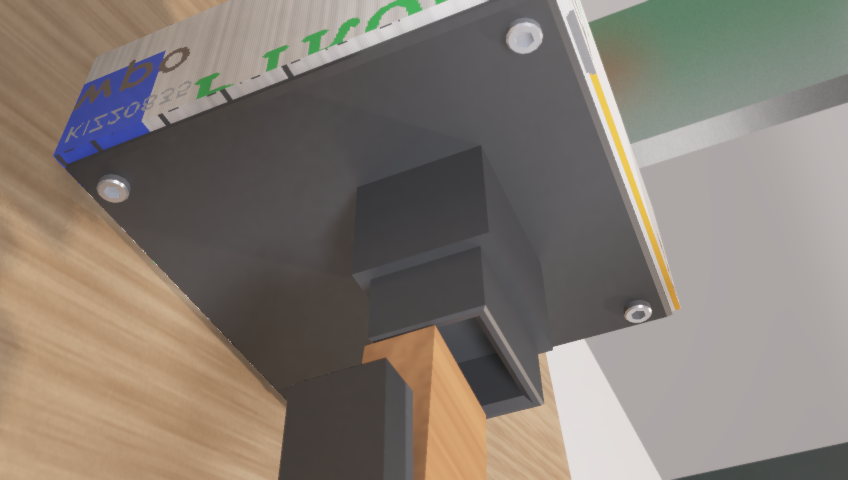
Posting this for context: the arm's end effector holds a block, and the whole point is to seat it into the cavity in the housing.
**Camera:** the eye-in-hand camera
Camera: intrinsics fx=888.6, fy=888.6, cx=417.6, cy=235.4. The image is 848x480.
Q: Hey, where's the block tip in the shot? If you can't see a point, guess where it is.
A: (427, 378)
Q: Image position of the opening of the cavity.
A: (460, 375)
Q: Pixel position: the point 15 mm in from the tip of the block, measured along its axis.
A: (421, 463)
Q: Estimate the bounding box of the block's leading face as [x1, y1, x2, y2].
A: [371, 326, 479, 425]
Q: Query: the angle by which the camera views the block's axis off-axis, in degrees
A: 45°
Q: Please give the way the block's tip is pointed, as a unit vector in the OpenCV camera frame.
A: [0.06, -0.58, 0.81]
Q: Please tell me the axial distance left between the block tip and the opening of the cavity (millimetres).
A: 1.7 mm
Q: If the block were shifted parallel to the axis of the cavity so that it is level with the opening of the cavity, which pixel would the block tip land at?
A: (426, 368)
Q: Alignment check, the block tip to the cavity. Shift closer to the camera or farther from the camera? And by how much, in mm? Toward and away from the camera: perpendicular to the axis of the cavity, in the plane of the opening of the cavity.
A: farther, 1.8 mm
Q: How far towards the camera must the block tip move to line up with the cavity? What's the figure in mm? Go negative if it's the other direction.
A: -1.8
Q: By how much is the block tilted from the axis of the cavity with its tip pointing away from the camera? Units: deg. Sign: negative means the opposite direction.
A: 10
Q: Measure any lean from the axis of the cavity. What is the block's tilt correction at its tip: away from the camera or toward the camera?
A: The tip needs 10° toward the camera.
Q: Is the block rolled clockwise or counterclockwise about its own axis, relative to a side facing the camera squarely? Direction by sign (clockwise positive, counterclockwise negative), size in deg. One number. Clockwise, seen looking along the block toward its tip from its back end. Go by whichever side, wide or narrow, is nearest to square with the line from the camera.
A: -27
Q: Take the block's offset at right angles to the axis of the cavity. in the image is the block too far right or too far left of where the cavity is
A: too far left
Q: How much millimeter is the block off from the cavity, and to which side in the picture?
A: 4.6 mm to the left
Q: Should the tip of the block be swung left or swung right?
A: It should be swung left.
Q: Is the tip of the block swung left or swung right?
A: It's swung right.
